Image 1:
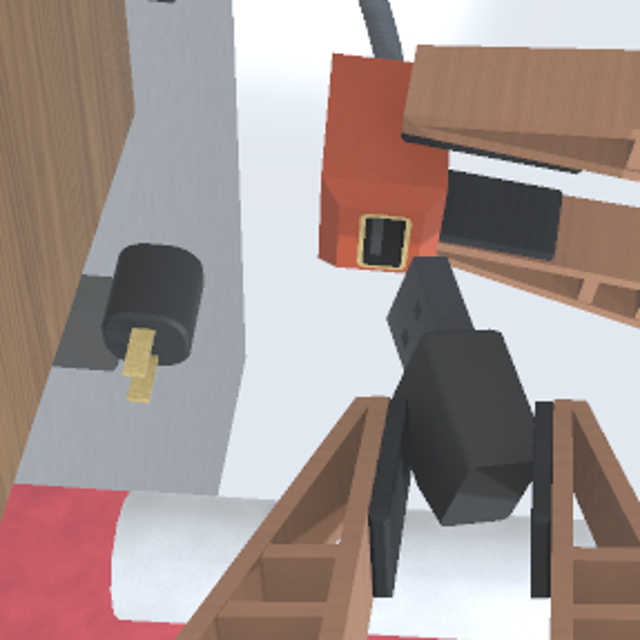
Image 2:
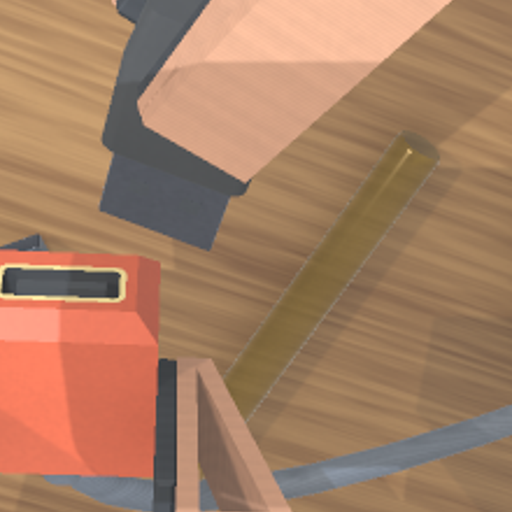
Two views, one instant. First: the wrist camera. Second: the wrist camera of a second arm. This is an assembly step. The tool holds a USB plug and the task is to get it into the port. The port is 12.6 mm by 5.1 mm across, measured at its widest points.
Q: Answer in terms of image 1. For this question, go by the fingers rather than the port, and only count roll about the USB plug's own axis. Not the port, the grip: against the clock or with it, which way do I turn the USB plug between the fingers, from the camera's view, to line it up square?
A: against
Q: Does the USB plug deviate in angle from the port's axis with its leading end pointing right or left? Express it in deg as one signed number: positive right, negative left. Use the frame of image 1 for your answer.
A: -18
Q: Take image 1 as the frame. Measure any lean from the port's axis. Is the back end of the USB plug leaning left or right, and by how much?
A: Right, 18°
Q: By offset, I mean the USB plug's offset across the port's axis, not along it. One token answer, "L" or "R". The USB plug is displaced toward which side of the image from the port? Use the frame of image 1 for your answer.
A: R
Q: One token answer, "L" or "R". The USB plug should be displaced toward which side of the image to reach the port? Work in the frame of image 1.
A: L
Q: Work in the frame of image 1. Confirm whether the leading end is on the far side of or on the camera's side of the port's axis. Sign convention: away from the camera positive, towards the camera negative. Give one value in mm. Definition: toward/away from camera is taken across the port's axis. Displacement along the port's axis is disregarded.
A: -10
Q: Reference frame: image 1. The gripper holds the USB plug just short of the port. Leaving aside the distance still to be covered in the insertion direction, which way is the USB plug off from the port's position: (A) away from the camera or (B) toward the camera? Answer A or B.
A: B
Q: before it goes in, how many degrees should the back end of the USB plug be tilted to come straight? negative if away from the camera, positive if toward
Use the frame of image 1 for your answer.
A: -10°
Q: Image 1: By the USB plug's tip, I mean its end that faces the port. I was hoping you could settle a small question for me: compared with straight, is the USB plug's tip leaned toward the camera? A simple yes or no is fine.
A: No
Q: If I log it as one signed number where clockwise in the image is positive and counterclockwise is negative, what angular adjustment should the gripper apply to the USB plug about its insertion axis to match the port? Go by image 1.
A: -14°
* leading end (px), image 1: (415, 286)
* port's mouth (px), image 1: (383, 242)
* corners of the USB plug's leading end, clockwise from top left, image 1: (412, 254), (447, 254), (418, 317), (384, 318)
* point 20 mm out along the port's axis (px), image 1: (373, 382)
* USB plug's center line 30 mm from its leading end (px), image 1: (490, 494)
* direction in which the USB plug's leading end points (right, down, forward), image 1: [-0.35, -0.81, 0.48]
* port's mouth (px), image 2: (61, 283)
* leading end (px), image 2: (159, 216)
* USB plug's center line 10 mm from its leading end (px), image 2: (180, 152)
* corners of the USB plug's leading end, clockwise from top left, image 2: (110, 180), (221, 221), (209, 253), (97, 211)
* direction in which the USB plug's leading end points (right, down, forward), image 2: [-0.24, 0.54, 0.81]
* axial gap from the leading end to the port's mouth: 11 mm
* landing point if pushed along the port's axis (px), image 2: (156, 308)
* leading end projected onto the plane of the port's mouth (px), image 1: (420, 205)
